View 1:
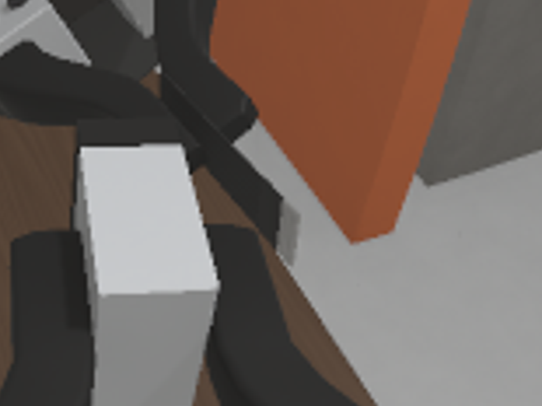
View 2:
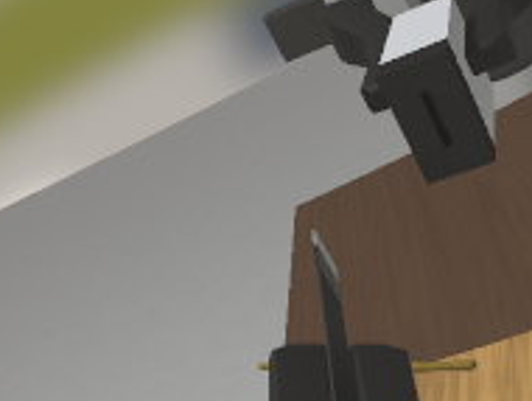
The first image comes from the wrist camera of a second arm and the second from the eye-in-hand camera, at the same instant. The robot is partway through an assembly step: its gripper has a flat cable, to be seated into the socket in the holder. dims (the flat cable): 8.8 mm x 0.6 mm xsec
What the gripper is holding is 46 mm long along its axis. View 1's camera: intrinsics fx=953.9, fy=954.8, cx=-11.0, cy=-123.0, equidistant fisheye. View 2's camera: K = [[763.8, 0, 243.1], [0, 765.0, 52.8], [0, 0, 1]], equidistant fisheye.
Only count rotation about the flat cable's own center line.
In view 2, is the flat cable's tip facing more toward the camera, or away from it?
away

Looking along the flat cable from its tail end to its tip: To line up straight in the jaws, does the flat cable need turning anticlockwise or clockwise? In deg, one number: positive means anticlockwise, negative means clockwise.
-29.6
